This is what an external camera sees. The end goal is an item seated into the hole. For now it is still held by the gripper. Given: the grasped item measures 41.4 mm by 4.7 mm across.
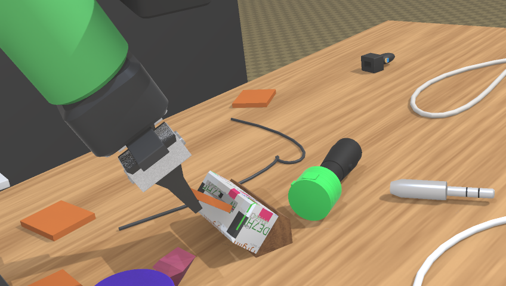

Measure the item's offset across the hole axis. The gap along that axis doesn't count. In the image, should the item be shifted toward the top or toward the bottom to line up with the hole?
Toward the top
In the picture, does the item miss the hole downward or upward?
It misses downward in the picture.
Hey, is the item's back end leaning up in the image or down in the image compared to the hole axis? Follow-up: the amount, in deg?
3° down
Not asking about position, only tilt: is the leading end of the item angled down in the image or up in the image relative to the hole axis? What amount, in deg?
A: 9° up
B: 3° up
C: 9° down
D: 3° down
B
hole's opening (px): (219, 195)
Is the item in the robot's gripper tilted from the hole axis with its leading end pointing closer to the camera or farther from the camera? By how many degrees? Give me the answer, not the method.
1° farther
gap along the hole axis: 1.1 mm
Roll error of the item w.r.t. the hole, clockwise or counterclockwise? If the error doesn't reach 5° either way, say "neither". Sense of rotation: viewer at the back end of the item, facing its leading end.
counterclockwise
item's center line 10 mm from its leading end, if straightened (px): (201, 196)
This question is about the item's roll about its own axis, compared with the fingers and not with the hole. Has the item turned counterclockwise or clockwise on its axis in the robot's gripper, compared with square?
counterclockwise
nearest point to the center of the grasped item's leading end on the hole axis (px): (218, 194)
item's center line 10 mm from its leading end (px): (201, 197)
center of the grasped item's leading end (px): (213, 202)
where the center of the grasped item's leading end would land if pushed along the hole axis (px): (214, 202)
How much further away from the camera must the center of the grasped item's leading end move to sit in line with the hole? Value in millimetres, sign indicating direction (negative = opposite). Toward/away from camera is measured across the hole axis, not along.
-0.9
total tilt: 4°
